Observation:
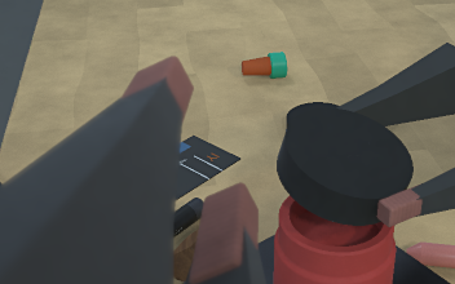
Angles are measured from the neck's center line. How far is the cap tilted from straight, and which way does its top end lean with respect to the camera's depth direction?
6.2 degrees, top end toward the camera

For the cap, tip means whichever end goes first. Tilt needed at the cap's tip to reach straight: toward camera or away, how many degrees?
Toward, 6.2°

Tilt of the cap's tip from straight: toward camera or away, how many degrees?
Away, 6.2°

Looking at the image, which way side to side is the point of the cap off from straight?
Left

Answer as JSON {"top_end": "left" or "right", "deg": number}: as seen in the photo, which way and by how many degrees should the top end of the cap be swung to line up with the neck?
{"top_end": "left", "deg": 13.9}
